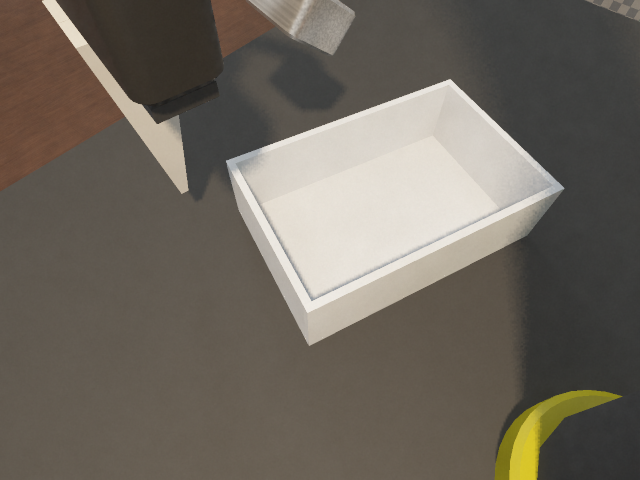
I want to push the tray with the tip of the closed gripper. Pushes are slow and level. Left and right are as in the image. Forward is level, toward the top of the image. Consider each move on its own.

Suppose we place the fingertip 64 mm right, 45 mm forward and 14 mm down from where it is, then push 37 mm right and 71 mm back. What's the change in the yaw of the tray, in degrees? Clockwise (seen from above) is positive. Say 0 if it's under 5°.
-32

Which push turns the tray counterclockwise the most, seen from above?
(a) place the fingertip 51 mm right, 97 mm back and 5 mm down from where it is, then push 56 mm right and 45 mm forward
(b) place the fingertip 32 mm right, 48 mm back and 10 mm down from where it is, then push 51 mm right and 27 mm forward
(a)

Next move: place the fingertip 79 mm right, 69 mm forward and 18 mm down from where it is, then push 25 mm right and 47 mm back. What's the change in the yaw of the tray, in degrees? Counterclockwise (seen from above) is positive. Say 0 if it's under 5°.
0

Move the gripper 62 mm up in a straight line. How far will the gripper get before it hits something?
All the way

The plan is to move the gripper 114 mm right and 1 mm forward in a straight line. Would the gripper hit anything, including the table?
Yes

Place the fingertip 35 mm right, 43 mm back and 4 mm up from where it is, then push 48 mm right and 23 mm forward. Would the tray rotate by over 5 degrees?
No

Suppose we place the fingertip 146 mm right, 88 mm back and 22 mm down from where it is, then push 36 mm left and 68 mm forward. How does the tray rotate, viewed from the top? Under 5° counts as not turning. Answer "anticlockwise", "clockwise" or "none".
clockwise

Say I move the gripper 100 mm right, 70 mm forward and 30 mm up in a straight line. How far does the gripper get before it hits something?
All the way

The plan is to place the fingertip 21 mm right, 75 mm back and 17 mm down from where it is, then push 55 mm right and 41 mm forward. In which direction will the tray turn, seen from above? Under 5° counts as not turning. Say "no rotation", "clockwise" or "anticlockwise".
no rotation

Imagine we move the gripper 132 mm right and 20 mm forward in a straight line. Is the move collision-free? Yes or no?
No

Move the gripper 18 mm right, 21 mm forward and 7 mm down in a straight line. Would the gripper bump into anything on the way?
No
